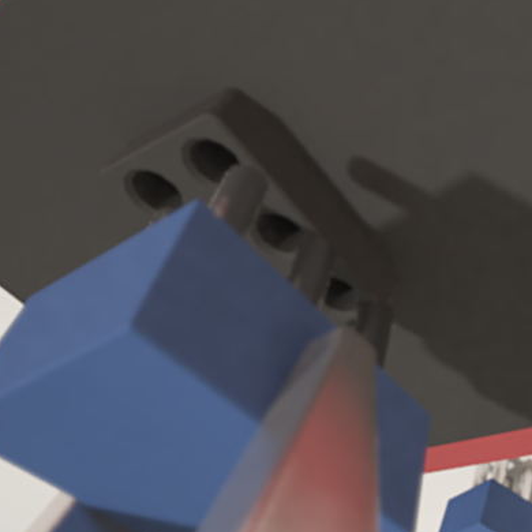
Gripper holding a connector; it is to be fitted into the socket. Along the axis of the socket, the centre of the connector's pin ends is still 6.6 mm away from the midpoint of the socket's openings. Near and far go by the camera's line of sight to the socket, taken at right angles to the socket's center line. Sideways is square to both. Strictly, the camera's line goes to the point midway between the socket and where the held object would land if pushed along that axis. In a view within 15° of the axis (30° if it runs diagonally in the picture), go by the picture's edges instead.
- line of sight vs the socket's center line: 50 deg

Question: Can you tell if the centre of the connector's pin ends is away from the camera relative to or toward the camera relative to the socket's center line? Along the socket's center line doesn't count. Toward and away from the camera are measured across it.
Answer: toward
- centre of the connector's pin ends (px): (282, 270)

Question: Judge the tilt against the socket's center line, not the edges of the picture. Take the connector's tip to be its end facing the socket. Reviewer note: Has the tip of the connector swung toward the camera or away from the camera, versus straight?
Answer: The tip has swung 8° away from the camera.

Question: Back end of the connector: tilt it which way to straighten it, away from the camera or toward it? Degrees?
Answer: Away from the camera, 8°

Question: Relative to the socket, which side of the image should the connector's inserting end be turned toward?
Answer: Right

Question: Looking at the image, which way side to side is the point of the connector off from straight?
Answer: Left
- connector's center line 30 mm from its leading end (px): (212, 457)
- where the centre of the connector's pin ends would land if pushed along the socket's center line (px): (301, 239)
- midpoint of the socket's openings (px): (249, 248)
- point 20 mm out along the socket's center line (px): (177, 351)
